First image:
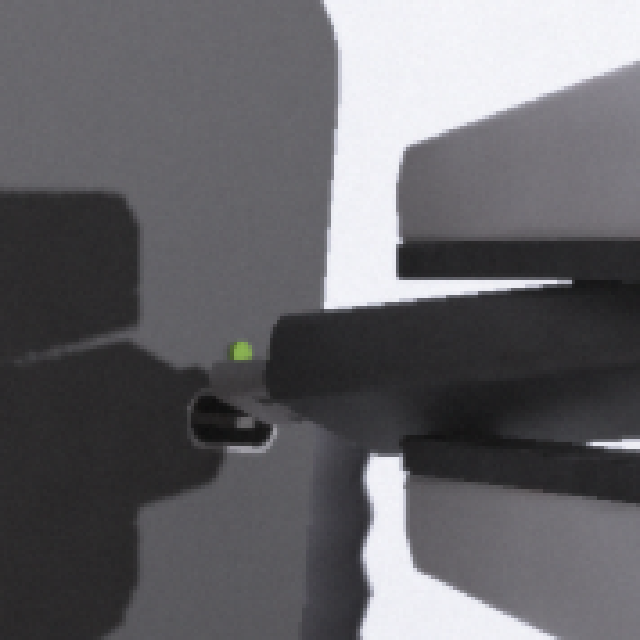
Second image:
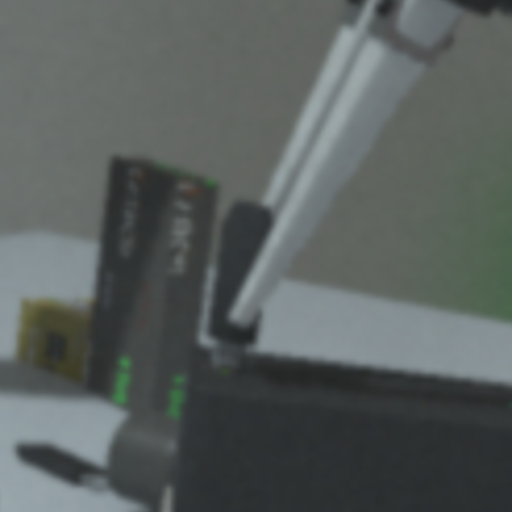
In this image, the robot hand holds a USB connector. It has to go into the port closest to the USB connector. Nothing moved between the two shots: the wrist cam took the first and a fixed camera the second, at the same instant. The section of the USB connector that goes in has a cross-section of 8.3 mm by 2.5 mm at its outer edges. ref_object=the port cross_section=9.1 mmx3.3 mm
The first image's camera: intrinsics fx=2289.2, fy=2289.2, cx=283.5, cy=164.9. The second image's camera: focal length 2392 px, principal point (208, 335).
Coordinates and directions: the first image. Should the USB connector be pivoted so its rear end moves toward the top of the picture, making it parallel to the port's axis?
No

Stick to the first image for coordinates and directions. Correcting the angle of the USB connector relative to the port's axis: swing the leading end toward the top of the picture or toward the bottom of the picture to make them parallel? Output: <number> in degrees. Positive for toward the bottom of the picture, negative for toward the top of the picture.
-7

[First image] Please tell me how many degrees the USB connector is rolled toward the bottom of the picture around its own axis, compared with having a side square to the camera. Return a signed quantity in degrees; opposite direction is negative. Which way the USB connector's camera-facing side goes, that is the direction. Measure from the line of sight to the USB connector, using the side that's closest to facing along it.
-22

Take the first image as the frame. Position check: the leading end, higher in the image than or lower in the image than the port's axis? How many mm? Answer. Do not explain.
Higher, 2 mm

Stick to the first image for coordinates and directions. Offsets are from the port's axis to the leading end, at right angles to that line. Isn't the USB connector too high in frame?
Yes

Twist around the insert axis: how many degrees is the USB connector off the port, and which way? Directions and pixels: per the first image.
15°, clockwise

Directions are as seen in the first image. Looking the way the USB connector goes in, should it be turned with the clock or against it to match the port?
Against it

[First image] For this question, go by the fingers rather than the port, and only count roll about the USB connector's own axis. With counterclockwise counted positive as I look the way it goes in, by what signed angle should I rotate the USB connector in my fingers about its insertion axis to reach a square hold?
23°

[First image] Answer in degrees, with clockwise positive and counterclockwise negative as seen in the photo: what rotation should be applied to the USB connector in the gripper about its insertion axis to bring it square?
-23°
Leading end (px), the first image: (244, 394)
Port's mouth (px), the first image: (232, 420)
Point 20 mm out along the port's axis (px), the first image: (482, 437)
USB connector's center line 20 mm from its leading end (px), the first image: (495, 372)
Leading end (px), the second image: (227, 365)
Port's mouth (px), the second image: (224, 368)
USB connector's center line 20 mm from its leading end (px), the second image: (238, 294)
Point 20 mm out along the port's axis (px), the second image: (233, 295)
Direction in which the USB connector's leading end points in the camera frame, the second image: [-0.14, 0.95, 0.28]
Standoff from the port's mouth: 1 mm
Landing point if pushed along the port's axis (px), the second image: (226, 369)
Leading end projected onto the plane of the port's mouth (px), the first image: (229, 393)

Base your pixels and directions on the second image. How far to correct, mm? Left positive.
1 mm

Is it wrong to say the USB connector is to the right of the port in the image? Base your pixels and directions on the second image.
No

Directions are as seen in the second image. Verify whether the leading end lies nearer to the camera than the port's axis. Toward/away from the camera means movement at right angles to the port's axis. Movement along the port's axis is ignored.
Yes

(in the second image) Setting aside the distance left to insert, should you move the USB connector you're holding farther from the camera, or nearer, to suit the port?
Farther
